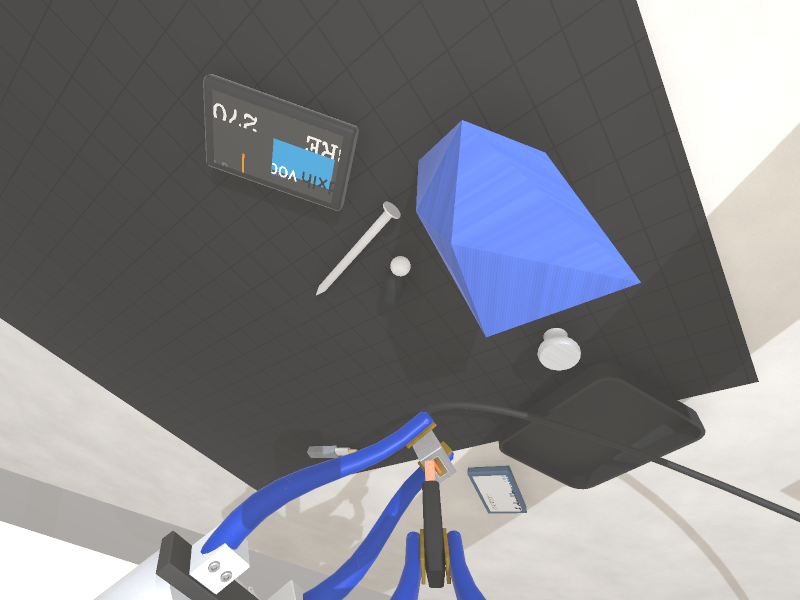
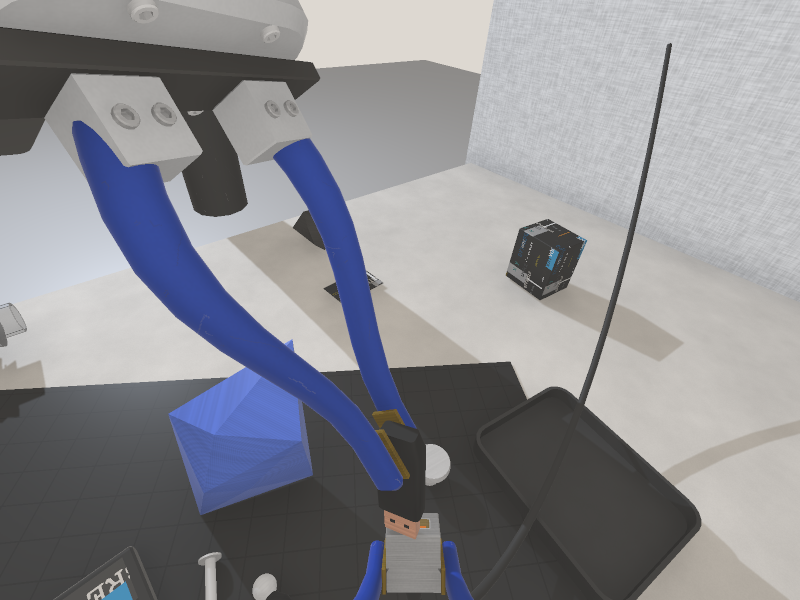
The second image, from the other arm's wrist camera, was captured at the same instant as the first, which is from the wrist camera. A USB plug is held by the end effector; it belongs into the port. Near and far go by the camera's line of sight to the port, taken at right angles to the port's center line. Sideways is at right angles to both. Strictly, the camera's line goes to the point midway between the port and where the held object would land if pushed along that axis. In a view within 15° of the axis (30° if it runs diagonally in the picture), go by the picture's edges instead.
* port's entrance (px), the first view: (438, 467)
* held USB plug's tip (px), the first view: (429, 468)
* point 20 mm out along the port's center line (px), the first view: (455, 498)
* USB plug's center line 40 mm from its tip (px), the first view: (434, 556)
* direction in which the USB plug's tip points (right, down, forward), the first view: [0.02, -0.46, 0.89]
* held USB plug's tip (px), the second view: (402, 527)
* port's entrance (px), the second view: (412, 523)
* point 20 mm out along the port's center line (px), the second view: (412, 473)
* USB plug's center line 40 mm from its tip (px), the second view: (399, 449)
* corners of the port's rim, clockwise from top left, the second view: (396, 519), (429, 519), (429, 528), (396, 528)
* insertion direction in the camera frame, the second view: [0.02, 0.99, 0.14]
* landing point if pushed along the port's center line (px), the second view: (402, 531)
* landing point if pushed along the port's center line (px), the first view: (428, 466)
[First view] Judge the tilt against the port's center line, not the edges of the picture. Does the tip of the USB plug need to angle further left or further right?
Further left
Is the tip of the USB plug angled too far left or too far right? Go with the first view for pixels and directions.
Too far right
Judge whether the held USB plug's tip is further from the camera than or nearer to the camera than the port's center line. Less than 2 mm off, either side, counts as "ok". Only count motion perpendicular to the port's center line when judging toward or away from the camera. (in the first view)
nearer
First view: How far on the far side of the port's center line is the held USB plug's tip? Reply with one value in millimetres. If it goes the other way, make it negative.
-3
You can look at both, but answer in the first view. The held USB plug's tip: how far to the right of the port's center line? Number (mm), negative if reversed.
-4
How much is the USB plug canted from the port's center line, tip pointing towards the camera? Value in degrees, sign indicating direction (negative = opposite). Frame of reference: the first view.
1.8
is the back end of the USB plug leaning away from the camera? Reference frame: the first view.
yes
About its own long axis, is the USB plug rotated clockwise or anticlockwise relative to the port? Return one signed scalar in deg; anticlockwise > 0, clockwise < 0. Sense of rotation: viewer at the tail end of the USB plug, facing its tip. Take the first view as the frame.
-22.5
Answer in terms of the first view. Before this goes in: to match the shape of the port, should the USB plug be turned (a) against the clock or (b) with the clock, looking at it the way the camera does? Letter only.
a
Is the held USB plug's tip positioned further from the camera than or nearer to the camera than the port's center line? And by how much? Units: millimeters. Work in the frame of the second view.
nearer, 4 mm
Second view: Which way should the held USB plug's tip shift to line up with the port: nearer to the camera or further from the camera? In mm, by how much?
further, 4 mm
